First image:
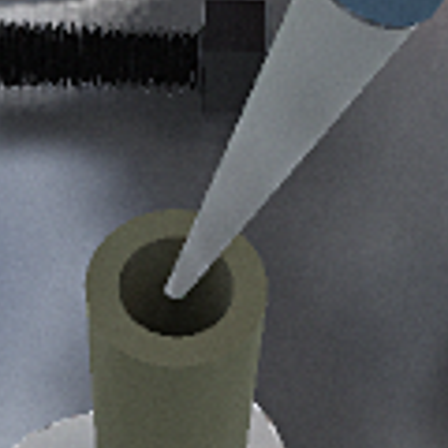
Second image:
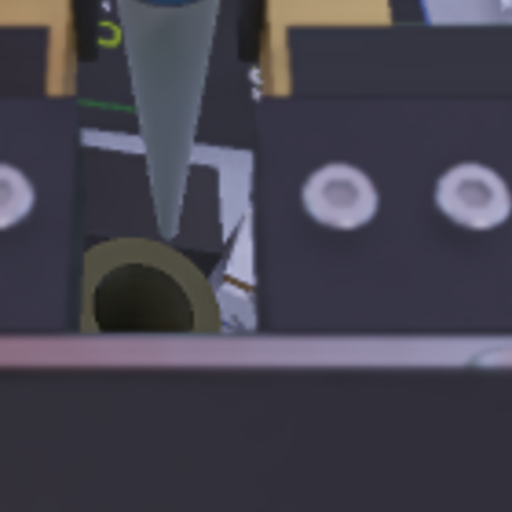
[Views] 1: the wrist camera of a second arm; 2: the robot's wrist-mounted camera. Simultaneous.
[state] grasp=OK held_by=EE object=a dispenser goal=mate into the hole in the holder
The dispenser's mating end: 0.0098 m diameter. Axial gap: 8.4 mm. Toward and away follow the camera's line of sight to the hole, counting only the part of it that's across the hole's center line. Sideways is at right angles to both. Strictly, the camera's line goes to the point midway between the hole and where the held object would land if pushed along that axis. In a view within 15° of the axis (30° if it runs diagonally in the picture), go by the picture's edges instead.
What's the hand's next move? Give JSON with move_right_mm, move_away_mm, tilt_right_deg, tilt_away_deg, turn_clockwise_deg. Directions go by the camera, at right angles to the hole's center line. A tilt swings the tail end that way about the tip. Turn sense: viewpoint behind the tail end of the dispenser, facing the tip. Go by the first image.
{"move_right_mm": 0.1, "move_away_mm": 5.4, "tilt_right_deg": -18, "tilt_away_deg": -4, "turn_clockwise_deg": 0}
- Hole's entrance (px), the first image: [176, 286]
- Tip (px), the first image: [175, 290]
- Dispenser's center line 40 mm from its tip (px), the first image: [343, 24]
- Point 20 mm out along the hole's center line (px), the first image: [179, 177]
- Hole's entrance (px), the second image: [143, 311]
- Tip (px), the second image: [168, 231]
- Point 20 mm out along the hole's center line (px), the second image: [201, 217]
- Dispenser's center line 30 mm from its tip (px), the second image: [168, 71]
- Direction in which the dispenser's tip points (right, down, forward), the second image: [0.00, 0.67, 0.75]
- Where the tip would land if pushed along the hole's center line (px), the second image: [145, 269]
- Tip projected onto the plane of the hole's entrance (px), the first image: [173, 331]
